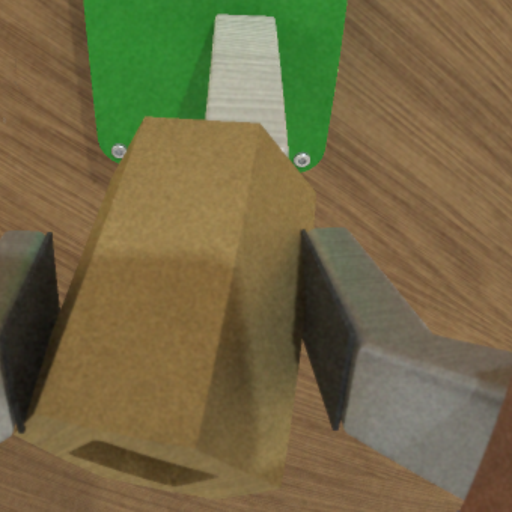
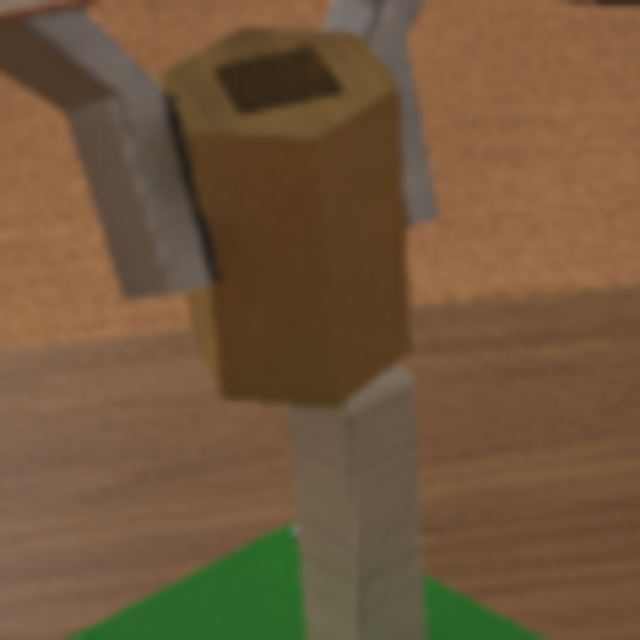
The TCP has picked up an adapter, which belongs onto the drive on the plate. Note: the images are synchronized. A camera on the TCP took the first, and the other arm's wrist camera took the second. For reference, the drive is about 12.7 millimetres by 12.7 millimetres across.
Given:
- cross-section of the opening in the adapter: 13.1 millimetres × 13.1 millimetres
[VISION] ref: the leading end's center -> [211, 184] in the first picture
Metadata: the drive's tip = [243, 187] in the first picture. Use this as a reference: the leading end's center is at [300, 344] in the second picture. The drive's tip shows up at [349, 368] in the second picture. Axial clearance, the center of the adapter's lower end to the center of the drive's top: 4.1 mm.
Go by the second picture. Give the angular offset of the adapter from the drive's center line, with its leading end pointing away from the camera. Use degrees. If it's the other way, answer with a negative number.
11
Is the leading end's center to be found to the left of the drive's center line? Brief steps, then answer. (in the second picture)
Leading end at [300, 344], drive at [349, 368]
Gap along the axis ≈ 4.1 mm
Pushed straight on, it lands at [303, 371]
Its miss has a component of 46.3 px to the left
Scale that way ≈ 7.56 px/mm
Offset = 46.3 / 7.56 = 6.1 mm
Final answer: yes
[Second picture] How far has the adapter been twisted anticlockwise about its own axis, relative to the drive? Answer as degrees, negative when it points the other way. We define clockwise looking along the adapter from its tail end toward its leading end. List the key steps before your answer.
Across its leading end, its midline runs from [207, 367] to [392, 321]
Matched to the drive, that would run from [227, 389] to [370, 301]
So it's rolled about 24° clockwise
Final answer: -24
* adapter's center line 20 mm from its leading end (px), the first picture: [180, 309]
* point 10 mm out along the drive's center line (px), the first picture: [242, 236]
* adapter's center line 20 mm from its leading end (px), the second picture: [289, 217]
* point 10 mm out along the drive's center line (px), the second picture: [344, 300]
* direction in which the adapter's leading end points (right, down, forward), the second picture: [0.10, 0.75, 0.65]
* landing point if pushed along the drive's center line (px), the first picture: [212, 166]
